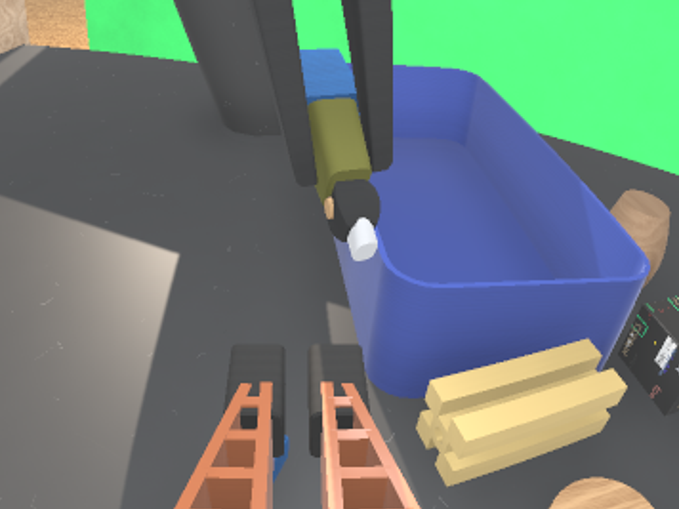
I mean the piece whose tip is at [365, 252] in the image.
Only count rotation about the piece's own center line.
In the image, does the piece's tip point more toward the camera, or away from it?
toward
